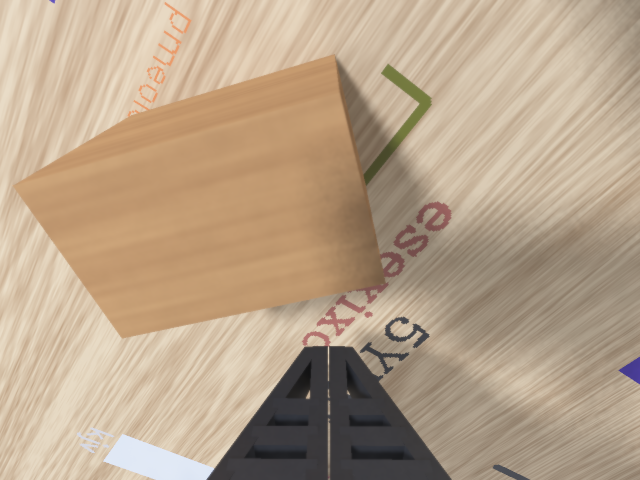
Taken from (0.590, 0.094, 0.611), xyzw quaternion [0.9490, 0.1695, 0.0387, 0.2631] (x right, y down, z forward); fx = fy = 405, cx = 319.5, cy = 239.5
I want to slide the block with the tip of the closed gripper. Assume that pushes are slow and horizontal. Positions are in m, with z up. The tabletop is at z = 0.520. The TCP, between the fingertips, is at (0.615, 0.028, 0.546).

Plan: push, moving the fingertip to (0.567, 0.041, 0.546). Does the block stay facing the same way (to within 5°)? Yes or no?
No
